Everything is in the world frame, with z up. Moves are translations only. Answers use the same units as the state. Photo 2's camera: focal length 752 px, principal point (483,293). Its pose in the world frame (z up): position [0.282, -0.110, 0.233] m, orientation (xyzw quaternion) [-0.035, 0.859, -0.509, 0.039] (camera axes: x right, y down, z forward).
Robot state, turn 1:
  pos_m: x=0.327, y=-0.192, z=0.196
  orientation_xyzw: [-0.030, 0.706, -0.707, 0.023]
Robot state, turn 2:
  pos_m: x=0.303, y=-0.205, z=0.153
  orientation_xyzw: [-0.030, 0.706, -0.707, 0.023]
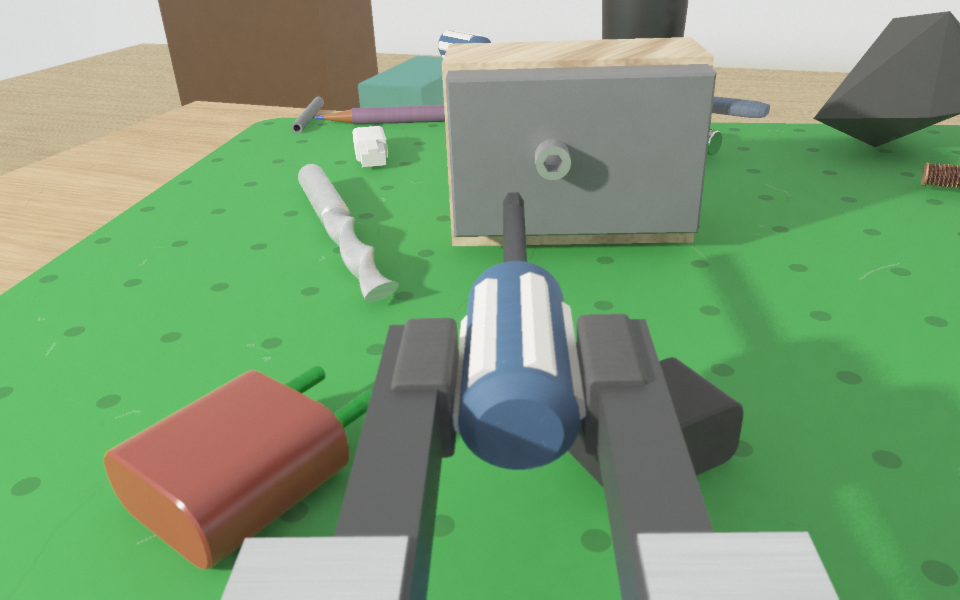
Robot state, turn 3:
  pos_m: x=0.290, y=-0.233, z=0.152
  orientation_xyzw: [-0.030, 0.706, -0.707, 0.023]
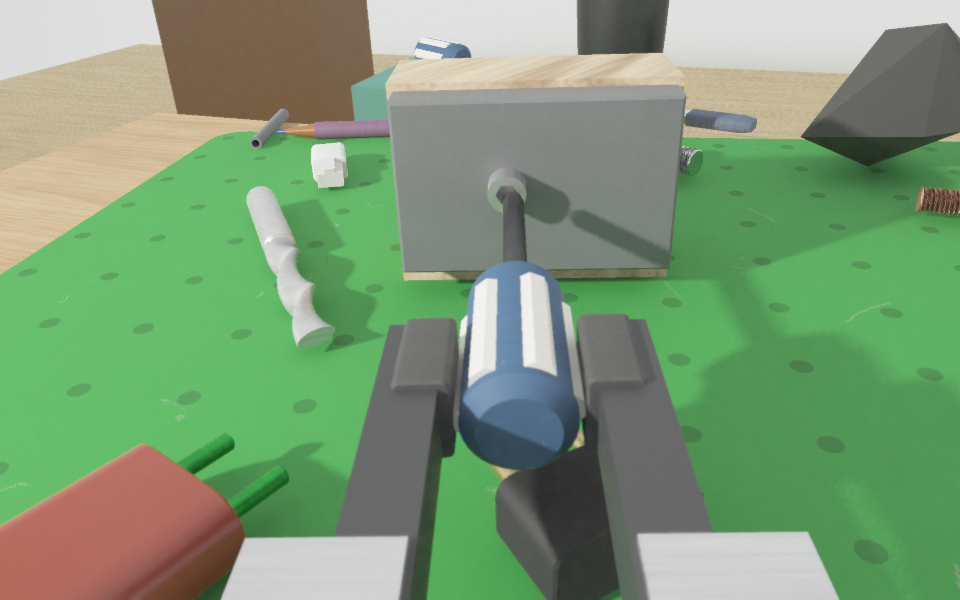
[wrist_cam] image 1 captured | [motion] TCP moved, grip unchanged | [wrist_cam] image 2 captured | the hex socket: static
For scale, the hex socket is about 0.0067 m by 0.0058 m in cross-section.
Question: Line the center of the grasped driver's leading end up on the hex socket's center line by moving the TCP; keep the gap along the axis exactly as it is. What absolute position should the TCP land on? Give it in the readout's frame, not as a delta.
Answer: x=0.292, y=-0.233, z=0.152
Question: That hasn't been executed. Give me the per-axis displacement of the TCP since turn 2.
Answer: x=-0.013, y=-0.028, z=-0.001
